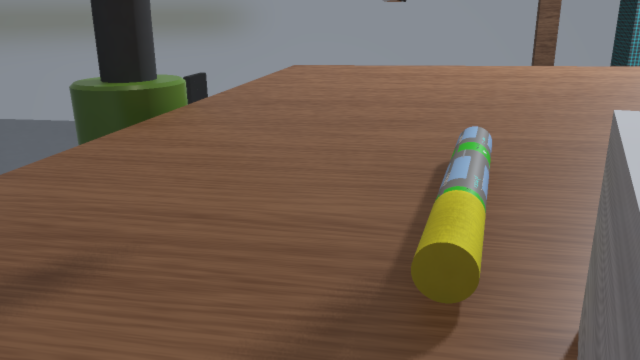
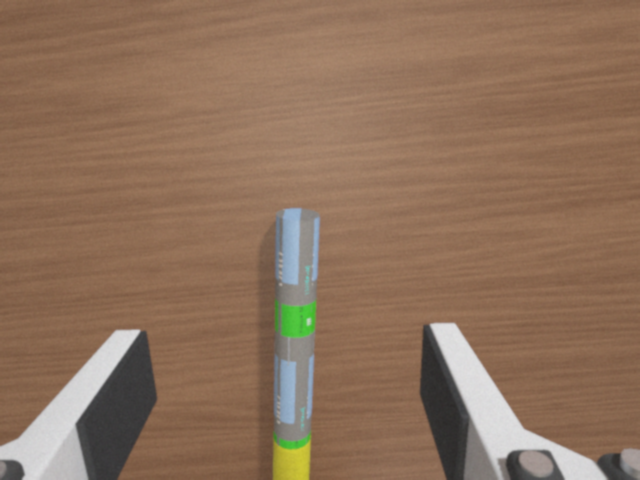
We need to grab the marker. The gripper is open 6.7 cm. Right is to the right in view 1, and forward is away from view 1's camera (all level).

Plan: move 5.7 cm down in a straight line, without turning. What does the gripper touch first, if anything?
Nothing
